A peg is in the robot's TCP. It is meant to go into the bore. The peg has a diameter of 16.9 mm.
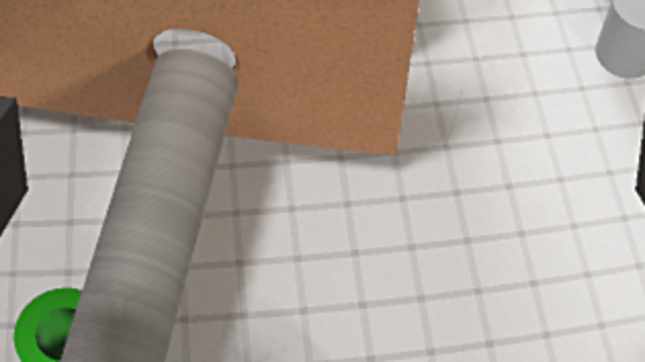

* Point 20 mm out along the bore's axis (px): (170, 144)
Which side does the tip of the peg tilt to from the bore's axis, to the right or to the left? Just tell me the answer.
Right
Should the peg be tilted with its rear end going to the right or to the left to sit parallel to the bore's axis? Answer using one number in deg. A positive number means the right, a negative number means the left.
2
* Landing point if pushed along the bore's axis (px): (200, 60)
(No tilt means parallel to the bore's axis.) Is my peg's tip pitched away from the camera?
No.
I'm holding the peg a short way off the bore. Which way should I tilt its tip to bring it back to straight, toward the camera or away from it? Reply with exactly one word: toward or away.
away
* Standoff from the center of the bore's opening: 3.1 mm
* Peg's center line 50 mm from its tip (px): (126, 312)
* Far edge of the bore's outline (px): (186, 83)
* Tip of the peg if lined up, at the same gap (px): (189, 72)
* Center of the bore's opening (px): (192, 59)
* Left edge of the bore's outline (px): (150, 48)
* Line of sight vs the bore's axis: 54°
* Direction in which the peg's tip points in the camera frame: [0.17, -0.75, 0.64]
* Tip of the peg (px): (197, 73)
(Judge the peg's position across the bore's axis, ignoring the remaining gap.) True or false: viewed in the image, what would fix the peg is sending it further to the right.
False
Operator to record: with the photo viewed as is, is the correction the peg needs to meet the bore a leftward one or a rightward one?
Leftward
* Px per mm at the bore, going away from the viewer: 2.9
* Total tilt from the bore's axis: 6°
